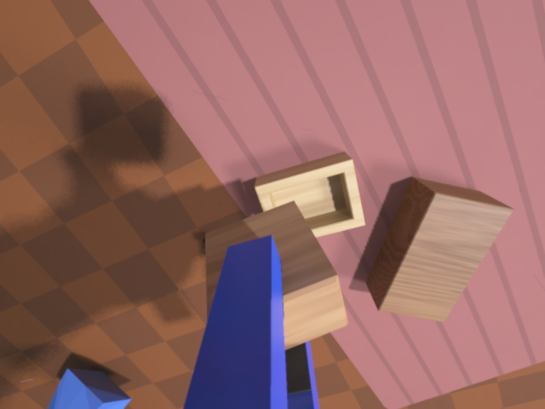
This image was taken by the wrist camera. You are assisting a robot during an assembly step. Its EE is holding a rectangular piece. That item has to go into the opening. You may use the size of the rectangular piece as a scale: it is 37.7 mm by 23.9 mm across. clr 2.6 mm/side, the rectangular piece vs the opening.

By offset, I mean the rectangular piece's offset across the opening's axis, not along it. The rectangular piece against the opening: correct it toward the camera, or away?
away
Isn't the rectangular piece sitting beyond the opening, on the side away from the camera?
No
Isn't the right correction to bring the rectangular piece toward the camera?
No
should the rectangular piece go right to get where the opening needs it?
yes
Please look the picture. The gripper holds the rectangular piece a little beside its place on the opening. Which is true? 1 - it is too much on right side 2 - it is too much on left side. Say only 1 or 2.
2
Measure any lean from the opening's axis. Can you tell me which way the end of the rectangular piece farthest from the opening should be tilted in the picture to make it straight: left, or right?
Left
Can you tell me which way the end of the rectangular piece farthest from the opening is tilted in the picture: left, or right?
Right
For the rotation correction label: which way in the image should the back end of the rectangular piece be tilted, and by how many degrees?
Left, 13°
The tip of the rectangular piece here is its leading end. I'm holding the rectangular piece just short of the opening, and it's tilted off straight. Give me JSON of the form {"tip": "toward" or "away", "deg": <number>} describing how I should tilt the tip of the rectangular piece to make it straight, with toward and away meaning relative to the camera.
{"tip": "away", "deg": 9}
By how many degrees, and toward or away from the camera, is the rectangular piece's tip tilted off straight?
9 degrees, toward the camera.
